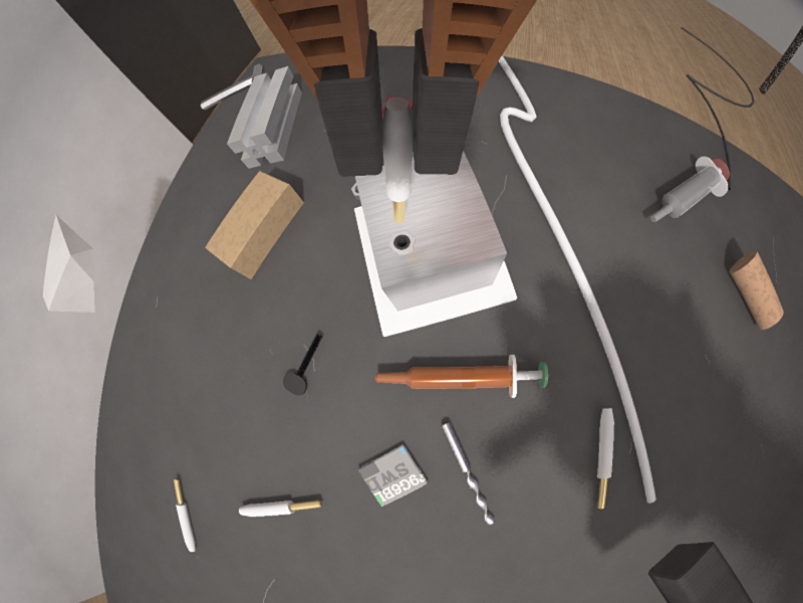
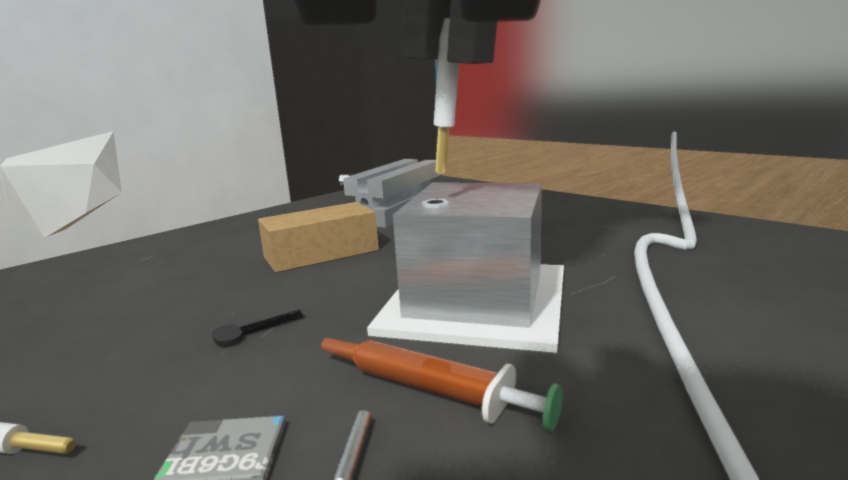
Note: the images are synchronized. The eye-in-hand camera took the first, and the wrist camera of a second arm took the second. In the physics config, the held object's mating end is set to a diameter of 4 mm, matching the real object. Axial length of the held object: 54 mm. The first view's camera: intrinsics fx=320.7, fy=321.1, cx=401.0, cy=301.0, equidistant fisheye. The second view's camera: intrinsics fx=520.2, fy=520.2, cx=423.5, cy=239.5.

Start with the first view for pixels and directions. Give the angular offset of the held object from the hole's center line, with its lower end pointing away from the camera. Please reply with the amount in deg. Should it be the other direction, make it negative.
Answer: +2.8
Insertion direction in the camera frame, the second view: [0.06, 0.95, 0.31]
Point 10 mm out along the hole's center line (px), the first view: (398, 230)
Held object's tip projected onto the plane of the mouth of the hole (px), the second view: (441, 199)
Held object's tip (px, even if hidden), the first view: (399, 219)
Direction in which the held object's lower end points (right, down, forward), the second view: [-0.06, 0.92, 0.38]
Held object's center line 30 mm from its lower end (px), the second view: (446, 90)
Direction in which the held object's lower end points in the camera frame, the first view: [0.00, 0.23, 0.97]
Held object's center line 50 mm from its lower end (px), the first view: (397, 115)
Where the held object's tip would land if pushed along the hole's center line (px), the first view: (403, 231)
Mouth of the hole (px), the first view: (401, 242)
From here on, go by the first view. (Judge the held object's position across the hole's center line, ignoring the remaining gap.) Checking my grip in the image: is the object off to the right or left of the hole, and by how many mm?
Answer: Right, 1.6 mm
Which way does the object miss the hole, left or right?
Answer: right
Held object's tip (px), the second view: (440, 172)
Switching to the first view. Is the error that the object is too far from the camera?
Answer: Yes
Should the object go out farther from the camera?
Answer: No
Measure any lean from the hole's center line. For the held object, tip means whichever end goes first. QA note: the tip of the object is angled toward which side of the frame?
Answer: Left
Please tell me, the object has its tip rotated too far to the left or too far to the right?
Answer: Too far to the left.
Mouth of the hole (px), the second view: (435, 201)
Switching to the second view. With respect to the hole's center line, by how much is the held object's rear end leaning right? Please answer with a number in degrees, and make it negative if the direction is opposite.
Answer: +6.5
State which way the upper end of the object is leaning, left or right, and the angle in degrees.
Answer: Right, 6.5 degrees
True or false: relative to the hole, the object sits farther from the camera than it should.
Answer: True
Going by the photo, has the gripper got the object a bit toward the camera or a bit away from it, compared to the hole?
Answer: A bit away from the camera, 3.7 mm.
